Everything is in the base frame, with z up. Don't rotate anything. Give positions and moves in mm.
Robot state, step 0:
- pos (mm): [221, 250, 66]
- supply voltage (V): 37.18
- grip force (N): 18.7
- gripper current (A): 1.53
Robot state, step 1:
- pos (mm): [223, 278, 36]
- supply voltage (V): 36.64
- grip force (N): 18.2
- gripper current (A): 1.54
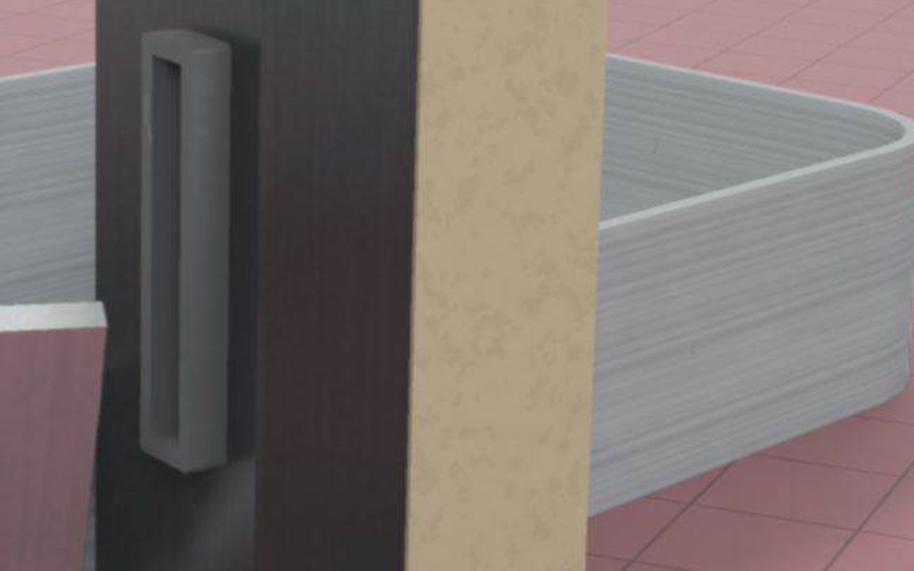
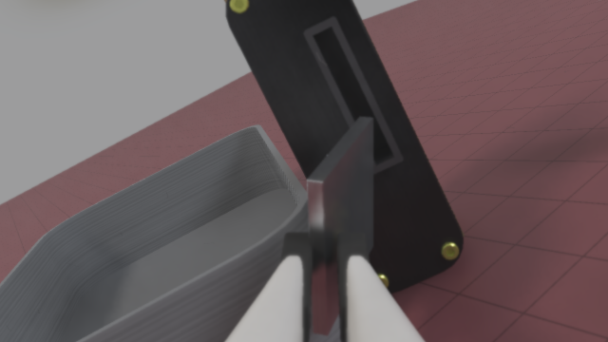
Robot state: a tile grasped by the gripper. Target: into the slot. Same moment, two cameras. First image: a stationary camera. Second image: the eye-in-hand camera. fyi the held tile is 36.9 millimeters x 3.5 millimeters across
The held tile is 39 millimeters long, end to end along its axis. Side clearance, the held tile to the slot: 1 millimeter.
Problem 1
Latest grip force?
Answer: 18.2 N
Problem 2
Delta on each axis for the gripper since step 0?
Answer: [2, 28, -30]
